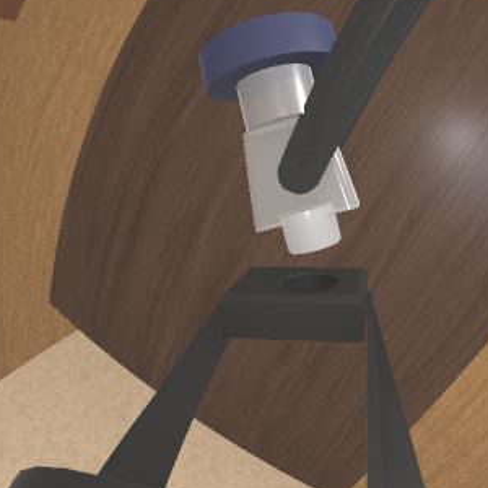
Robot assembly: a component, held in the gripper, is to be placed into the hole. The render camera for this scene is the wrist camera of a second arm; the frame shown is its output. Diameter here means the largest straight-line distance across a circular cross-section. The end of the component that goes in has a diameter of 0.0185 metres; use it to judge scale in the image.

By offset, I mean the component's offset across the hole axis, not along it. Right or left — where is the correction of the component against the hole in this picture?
Left
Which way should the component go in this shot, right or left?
It should go left.
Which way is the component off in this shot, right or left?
It's off to the right.
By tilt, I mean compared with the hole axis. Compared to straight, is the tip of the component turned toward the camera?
Yes
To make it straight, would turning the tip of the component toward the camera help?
No
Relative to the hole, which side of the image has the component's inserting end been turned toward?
Right
